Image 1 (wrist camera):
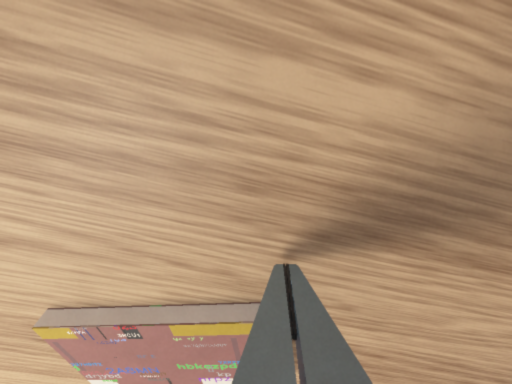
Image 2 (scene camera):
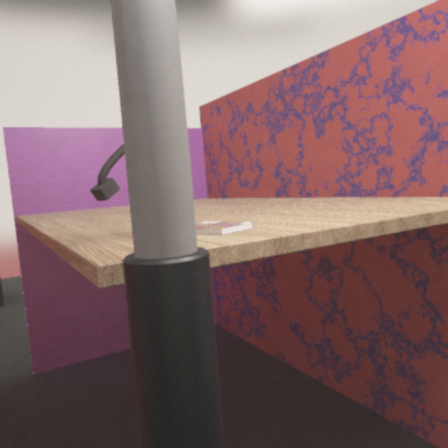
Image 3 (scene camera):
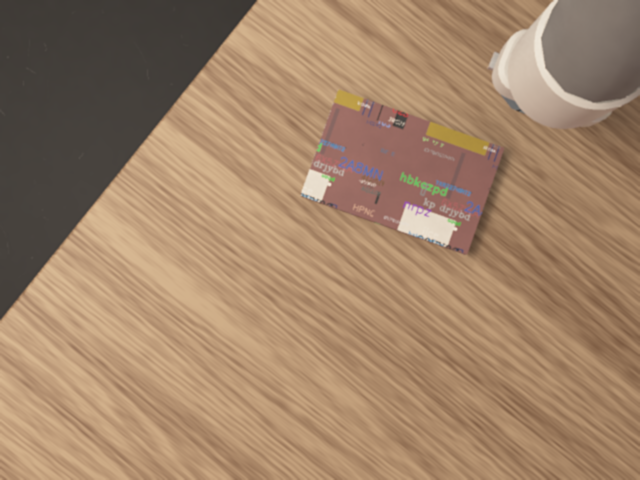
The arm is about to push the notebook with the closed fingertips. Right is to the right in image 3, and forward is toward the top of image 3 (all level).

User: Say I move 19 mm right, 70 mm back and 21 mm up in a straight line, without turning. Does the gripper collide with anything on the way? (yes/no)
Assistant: no
